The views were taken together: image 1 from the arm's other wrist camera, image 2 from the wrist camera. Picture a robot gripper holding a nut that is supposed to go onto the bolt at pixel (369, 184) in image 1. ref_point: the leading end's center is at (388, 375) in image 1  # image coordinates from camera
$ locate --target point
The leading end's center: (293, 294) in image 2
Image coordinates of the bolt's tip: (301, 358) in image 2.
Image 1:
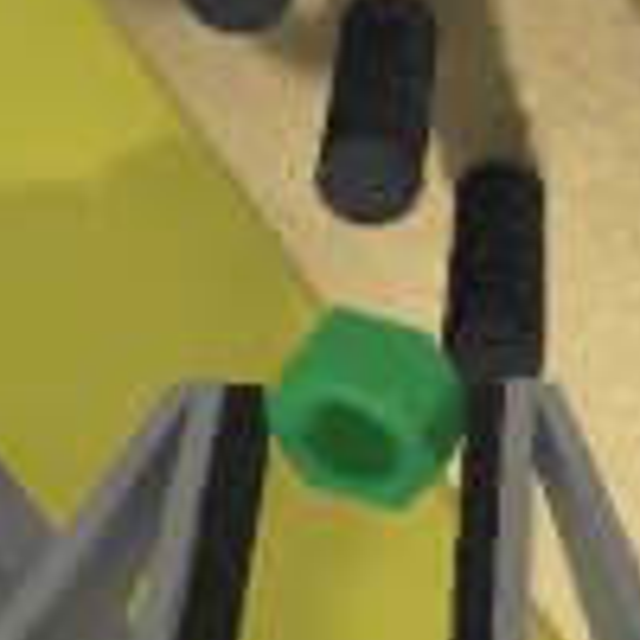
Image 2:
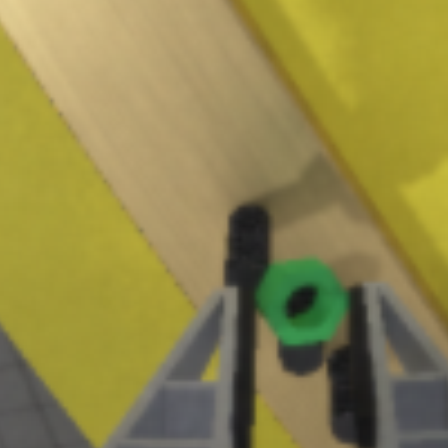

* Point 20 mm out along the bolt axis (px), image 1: (338, 413)
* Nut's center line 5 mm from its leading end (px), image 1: (350, 440)
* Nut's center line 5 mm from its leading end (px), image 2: (308, 306)
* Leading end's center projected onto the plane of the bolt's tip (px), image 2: (293, 287)
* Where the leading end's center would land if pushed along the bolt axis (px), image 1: (390, 353)
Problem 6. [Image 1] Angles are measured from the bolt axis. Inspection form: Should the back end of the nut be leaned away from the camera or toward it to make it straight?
The back end should be leaned 14° toward the camera.
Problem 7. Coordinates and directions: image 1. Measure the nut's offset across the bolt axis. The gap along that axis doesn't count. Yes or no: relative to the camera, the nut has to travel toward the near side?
Yes
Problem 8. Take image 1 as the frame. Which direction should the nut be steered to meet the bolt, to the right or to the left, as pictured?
It should be steered to the left.
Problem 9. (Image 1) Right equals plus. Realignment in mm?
-2.3 mm
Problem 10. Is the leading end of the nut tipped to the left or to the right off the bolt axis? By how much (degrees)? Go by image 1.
Right, 19°
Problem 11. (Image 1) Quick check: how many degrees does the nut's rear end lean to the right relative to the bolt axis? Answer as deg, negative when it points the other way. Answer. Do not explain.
-19
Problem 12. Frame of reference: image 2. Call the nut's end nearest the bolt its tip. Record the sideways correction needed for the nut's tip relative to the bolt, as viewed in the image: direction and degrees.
Right, 21°
